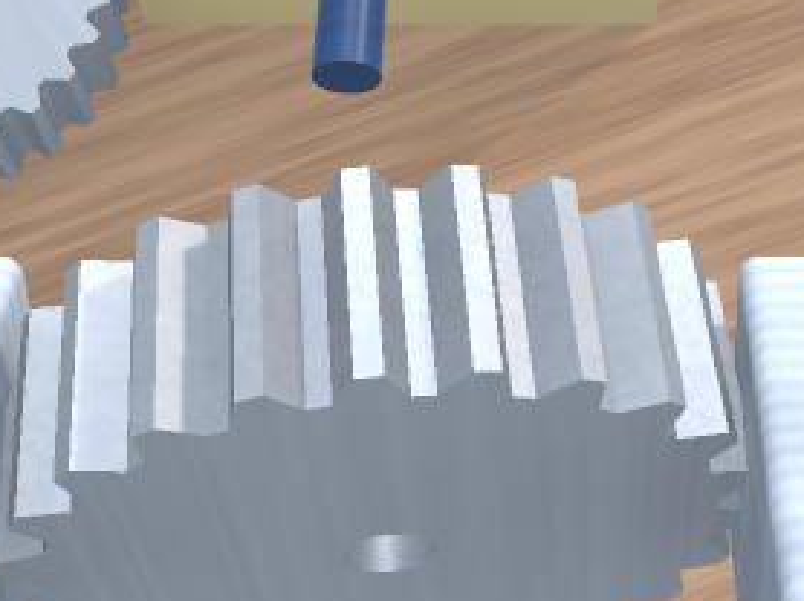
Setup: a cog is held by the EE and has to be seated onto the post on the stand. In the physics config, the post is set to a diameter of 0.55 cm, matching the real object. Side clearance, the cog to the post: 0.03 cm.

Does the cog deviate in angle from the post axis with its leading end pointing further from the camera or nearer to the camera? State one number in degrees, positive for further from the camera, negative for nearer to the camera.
8

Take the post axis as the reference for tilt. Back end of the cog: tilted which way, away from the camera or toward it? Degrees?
Toward the camera, 8°

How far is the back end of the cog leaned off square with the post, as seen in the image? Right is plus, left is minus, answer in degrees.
7°

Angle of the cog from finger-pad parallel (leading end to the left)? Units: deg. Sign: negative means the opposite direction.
8

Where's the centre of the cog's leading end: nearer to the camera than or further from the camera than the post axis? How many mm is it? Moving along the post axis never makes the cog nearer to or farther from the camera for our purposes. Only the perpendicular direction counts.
Nearer, 2.0 mm

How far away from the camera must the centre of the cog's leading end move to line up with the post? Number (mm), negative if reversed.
2.0
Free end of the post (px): [346, 77]
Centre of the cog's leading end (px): [375, 360]
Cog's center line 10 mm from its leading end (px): [384, 498]
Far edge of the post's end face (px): [345, 94]
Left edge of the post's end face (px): [311, 75]
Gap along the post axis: 23.3 mm
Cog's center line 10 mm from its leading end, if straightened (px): [365, 506]
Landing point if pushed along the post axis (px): [393, 68]
